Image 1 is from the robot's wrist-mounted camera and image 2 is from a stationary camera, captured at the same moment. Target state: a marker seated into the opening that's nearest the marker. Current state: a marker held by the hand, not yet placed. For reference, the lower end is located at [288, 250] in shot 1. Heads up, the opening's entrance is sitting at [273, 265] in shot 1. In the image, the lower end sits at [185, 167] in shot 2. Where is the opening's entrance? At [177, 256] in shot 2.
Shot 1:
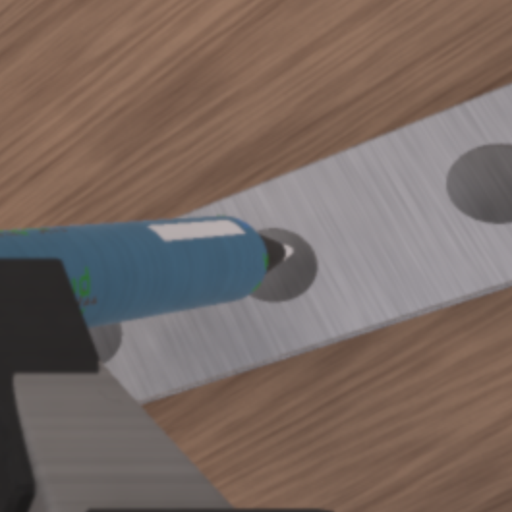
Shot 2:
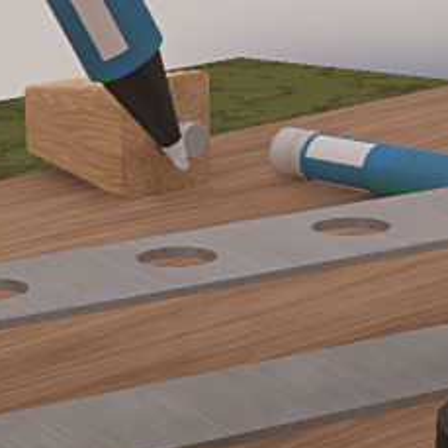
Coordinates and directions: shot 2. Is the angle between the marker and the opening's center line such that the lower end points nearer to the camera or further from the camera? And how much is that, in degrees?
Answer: 16.0° further
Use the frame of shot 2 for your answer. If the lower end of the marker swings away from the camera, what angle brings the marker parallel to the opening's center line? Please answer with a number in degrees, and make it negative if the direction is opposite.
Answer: -16.0
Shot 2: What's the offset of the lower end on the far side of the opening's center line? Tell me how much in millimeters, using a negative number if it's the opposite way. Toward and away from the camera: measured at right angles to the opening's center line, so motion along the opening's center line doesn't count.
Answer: +1
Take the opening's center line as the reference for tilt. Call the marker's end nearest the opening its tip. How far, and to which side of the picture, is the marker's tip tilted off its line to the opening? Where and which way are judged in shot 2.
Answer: 25.4° to the right
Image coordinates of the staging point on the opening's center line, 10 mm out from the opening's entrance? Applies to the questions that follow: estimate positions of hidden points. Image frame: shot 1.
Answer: [276, 256]
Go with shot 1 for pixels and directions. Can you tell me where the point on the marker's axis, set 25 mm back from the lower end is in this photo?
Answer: [210, 260]
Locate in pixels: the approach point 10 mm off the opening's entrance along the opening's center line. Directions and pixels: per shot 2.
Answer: [176, 197]
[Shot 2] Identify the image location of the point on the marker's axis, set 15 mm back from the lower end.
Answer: [144, 92]
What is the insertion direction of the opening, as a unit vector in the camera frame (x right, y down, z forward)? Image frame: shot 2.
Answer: [0.06, 0.92, 0.40]
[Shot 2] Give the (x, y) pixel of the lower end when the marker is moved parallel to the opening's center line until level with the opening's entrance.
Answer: [185, 255]
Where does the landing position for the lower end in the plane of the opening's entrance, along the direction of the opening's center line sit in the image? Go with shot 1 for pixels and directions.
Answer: [282, 263]
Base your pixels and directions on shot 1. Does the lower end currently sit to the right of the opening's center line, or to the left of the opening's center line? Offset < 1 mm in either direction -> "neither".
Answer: Right
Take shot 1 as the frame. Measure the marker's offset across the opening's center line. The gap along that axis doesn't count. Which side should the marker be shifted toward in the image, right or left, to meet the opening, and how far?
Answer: Left, 2 mm
